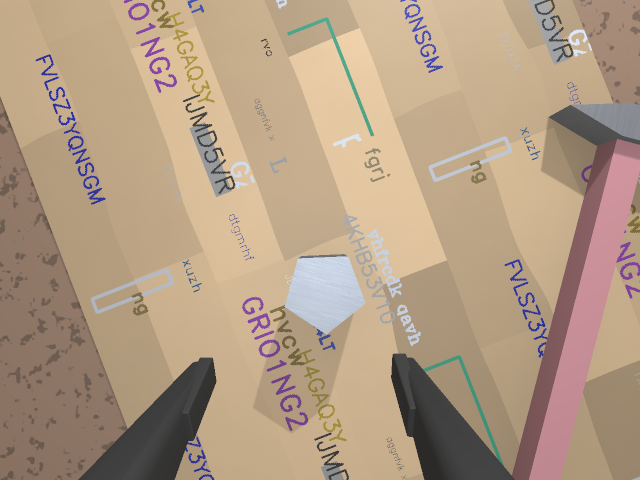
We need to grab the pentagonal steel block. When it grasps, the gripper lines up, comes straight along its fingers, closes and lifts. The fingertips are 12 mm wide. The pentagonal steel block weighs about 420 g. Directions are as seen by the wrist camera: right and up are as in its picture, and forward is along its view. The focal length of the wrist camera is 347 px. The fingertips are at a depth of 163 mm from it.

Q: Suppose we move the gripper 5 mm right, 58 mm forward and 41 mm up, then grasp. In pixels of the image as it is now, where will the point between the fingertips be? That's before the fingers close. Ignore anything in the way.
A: (315, 270)

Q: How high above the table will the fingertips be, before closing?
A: 20 mm

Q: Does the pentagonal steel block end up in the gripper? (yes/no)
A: yes
